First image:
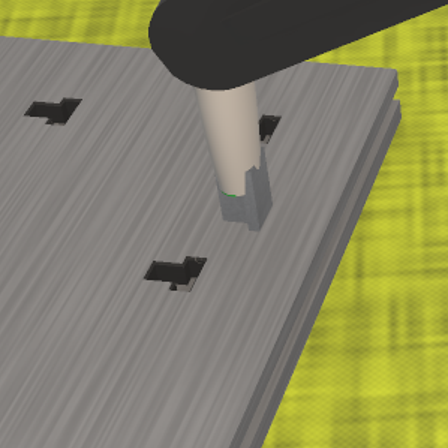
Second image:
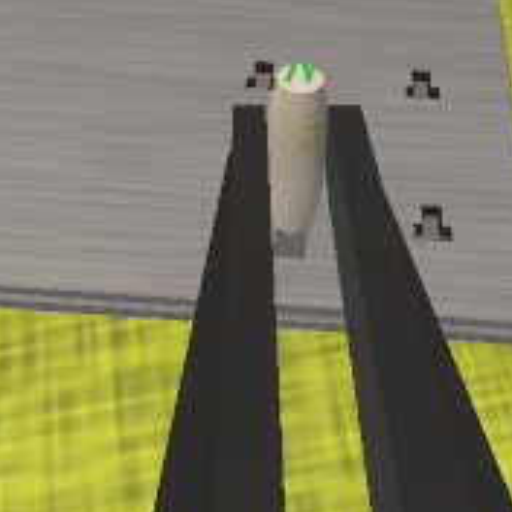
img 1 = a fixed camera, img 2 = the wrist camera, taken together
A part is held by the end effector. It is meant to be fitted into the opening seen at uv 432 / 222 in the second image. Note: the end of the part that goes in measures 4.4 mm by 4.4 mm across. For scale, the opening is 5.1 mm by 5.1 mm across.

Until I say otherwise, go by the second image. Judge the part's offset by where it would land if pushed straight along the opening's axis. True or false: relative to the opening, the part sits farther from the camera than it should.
False

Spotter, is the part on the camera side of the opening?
Yes

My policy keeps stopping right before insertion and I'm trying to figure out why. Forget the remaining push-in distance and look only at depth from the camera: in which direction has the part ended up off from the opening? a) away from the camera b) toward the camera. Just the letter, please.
b

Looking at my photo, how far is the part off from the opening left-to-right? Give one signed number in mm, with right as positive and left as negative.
-19.7 mm

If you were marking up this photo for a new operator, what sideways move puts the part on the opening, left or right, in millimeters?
Right, 19.7 mm

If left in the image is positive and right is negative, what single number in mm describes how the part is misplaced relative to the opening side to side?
+19.7 mm
